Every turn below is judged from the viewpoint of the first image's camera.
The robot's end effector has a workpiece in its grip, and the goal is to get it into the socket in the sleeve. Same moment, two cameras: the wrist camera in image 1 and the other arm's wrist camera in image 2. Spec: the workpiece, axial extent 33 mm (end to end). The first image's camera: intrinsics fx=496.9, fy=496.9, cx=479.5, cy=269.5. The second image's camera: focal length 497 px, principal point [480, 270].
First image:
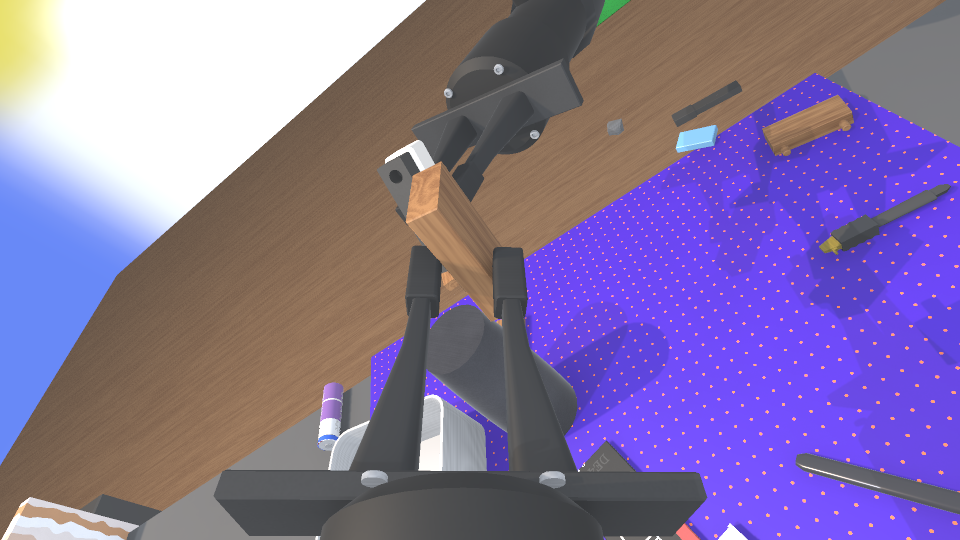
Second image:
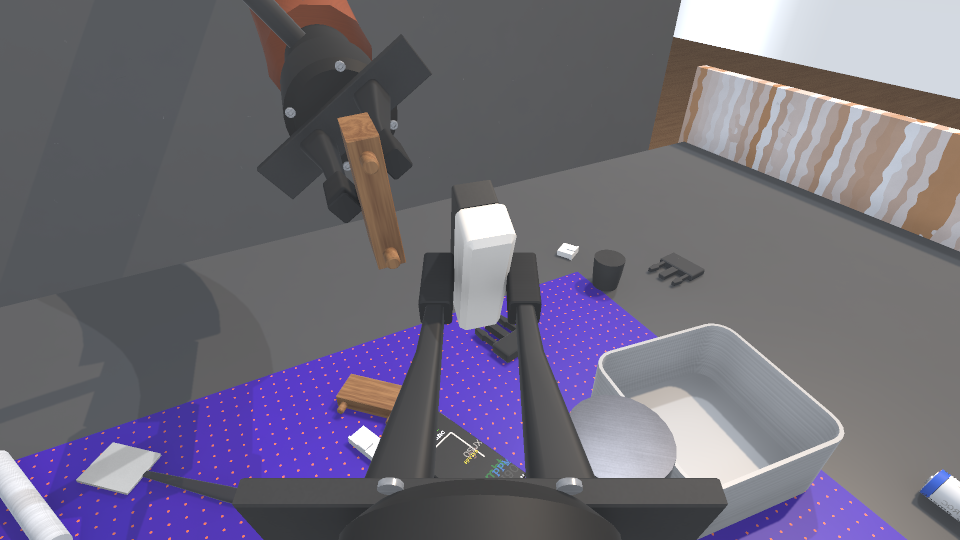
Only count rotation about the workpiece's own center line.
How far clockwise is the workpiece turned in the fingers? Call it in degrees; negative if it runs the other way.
-31
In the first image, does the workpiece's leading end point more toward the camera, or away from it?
Away
